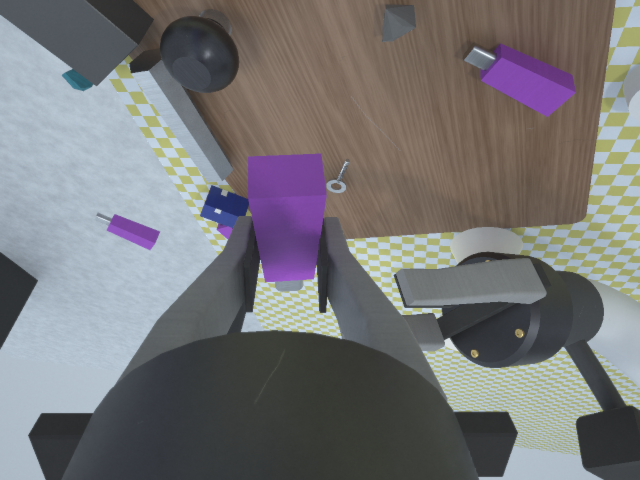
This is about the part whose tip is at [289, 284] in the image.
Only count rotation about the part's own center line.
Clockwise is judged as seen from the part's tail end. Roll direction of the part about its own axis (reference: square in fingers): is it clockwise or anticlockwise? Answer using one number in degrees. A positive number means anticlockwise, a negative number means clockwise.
4
